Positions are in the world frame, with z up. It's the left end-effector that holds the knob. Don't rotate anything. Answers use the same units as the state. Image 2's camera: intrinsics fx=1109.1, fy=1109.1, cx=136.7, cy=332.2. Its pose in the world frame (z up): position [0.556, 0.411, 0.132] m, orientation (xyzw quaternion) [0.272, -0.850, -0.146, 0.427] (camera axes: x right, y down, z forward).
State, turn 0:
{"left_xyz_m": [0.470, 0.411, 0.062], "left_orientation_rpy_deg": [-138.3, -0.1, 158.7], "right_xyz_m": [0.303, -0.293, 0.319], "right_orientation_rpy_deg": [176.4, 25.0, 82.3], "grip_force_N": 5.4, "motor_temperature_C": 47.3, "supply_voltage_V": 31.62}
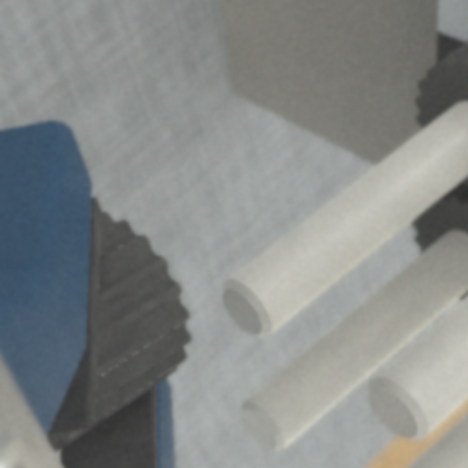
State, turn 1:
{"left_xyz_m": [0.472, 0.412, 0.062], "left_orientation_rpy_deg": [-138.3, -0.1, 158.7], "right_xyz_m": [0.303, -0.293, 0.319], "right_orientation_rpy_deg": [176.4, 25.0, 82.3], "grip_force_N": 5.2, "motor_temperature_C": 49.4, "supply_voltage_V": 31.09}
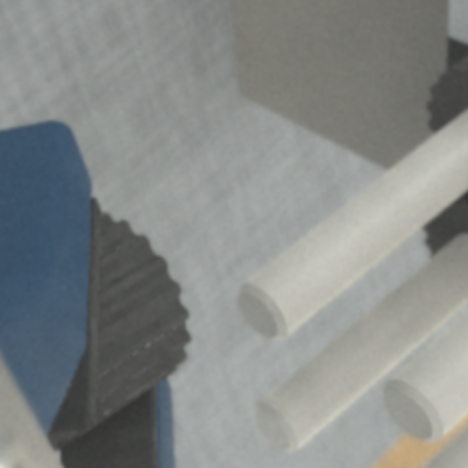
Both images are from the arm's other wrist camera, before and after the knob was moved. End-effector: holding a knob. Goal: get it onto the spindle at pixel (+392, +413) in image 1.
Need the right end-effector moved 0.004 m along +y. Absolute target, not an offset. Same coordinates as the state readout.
[0.303, -0.289, 0.319]
